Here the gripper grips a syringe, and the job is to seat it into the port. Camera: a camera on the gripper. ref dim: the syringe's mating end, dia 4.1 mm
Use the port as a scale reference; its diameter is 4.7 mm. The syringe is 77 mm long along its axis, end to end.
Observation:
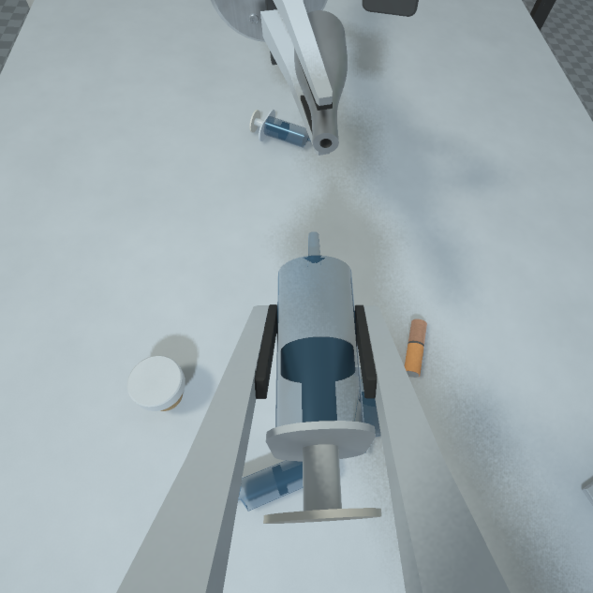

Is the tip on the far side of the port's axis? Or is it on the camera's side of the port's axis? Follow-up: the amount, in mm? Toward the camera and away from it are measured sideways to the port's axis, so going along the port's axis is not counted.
camera's side, 6 mm
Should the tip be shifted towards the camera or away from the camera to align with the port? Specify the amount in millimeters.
away, 6 mm
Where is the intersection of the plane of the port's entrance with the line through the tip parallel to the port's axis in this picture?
[310, 131]
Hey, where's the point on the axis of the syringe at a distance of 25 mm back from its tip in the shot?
[316, 306]
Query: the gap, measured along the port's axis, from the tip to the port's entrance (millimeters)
47 mm
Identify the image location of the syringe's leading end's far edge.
[313, 237]
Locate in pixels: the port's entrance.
[325, 143]
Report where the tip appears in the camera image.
[313, 234]
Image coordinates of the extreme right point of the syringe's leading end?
[318, 234]
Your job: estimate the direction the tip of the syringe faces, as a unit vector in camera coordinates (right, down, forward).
[-0.05, -0.85, 0.52]
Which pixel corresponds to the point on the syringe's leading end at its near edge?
[313, 231]
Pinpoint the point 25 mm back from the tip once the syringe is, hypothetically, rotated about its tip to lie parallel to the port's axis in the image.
[316, 306]
